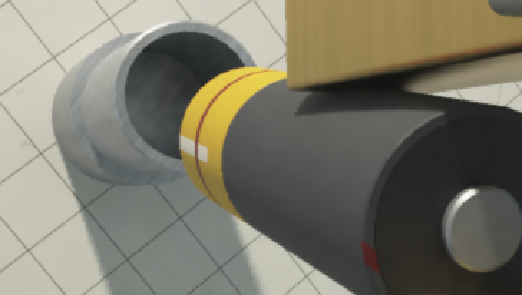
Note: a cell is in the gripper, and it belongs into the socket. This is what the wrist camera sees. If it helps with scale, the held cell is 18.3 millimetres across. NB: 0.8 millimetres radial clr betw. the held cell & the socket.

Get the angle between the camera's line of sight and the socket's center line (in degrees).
13.8°

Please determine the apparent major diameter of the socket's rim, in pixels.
131 px

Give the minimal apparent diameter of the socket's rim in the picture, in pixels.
126 px

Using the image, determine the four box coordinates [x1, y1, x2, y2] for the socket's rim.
[124, 31, 253, 160]

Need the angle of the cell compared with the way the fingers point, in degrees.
10.6°

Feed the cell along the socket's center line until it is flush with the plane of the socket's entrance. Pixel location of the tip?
[189, 148]

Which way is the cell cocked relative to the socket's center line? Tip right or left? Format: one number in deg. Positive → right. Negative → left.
1.0

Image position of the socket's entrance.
[190, 95]

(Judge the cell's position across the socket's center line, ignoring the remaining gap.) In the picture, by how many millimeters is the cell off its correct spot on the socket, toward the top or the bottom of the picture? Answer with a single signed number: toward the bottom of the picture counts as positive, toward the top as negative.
+8.0 mm

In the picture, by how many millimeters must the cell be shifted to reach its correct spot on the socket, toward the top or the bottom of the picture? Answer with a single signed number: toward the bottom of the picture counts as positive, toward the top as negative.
-8.0 mm

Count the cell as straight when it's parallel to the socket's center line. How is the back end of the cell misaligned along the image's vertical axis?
Tilted down

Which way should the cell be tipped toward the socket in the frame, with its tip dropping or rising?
dropping
